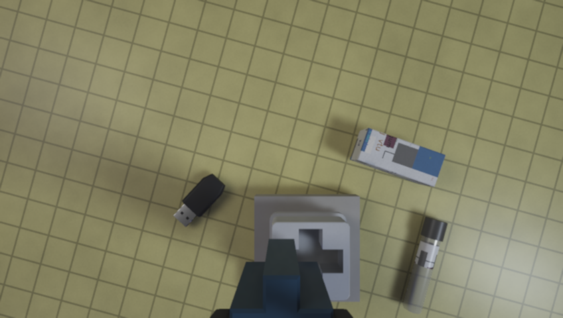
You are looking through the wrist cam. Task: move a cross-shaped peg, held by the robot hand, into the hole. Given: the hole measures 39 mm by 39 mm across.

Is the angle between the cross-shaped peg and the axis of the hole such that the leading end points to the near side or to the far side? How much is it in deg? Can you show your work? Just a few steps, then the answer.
Leading end at (281, 273)
50 mm back along its center line: (281, 314)
If it were straight, that would be at (281, 314)
The difference has a component of 0.0 px to the far side
At about 2.49 px/mm, that's 0.0 / 2.49 = 0.0 mm
Its back end leans asin(0.0 / 50) = 0° that way
So: 0°
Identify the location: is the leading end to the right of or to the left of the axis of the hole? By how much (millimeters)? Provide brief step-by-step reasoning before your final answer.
Leading end at (281, 273), hole at (310, 261)
Gap along the axis ≈ 17.9 mm
Pushed straight in, it lands at (281, 263)
Its miss has a component of 29.2 px left
Scale that way ≈ 1.67 px/mm
Offset = 29.2 / 1.67 = 17.5 mm
So: 17.5 mm left
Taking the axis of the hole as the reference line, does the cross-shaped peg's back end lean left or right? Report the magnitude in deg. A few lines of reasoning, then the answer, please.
Leading end at (281, 273)
50 mm back along its center line: (281, 314)
If it were straight, that would be at (281, 314)
The difference has a component of 0.0 px right
At about 2.5 px/mm, that's 0.0 / 2.5 = 0.0 mm
Its back end leans asin(0.0 / 50) = 0° that way
So: 0°
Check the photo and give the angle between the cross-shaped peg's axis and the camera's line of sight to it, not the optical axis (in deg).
18
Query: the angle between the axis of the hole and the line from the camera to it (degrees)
17
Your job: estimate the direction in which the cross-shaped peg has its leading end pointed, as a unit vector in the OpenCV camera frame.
[0.00, 0.00, 1.00]
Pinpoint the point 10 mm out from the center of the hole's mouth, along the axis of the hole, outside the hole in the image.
(312, 266)
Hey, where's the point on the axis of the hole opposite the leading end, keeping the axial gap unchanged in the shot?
(313, 271)
